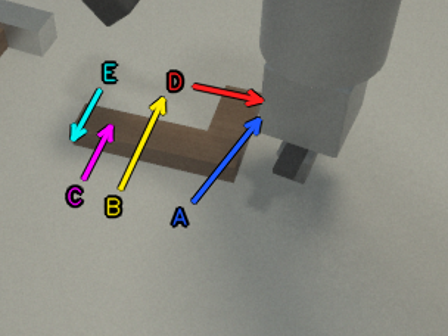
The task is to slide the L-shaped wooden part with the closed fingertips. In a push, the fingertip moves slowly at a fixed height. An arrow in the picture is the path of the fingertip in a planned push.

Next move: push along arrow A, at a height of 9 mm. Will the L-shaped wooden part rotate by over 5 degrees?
Yes.
